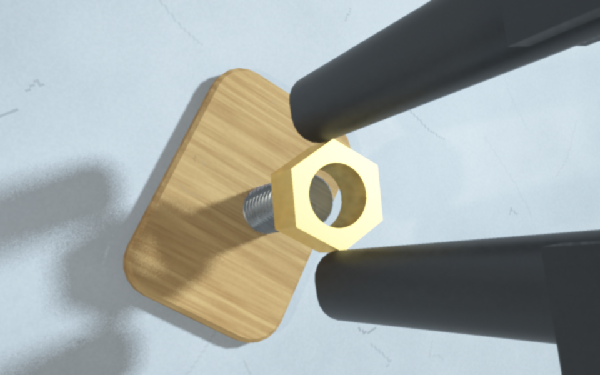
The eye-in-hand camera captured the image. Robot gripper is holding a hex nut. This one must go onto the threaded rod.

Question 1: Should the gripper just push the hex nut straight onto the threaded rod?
Yes. It's lined up and straight, so guide it straight on.
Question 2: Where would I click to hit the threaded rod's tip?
[309, 200]
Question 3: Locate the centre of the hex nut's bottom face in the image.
[314, 199]
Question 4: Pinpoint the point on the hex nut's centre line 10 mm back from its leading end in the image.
[337, 195]
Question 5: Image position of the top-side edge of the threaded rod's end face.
[304, 173]
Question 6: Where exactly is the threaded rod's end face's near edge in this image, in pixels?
[285, 205]
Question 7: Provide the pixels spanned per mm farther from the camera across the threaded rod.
4.2
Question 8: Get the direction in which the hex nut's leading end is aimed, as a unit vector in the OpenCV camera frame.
[-0.44, 0.10, 0.89]
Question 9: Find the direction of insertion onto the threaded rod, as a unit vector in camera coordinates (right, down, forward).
[-0.44, 0.11, 0.89]
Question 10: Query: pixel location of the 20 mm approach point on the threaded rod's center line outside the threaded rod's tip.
[358, 190]
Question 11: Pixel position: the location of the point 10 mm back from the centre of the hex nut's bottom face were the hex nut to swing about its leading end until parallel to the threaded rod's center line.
[337, 194]
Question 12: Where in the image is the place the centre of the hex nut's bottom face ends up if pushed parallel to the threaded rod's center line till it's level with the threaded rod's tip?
[310, 200]
